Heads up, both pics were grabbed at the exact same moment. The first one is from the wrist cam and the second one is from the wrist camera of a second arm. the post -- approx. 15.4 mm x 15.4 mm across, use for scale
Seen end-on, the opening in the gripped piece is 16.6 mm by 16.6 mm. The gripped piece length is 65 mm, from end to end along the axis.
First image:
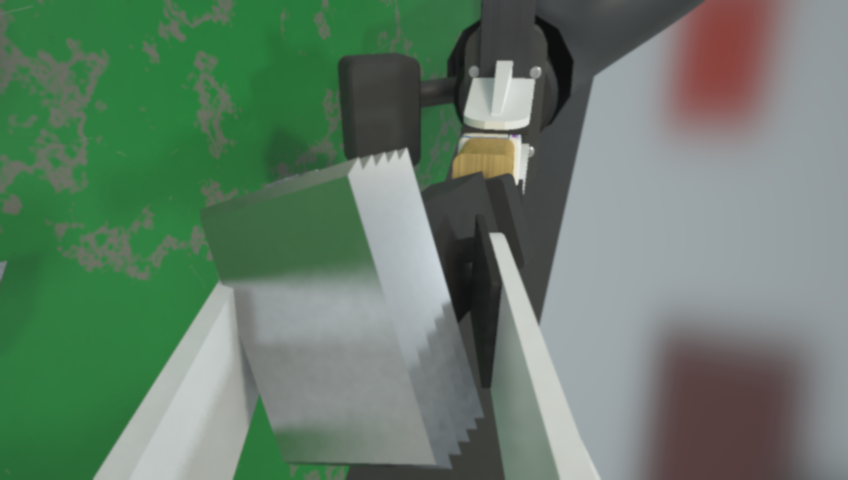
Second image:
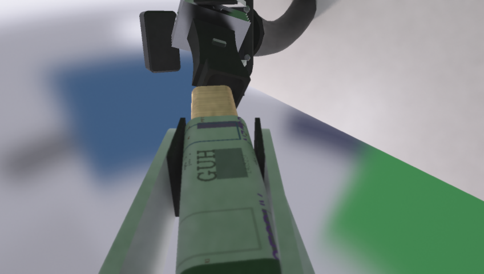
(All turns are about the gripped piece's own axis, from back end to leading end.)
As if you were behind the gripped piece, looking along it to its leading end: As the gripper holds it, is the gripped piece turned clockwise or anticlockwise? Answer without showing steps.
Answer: anticlockwise

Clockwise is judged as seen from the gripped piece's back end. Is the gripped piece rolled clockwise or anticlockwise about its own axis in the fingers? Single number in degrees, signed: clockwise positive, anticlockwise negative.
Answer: -18

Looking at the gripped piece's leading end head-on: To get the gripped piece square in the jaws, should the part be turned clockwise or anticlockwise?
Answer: anticlockwise
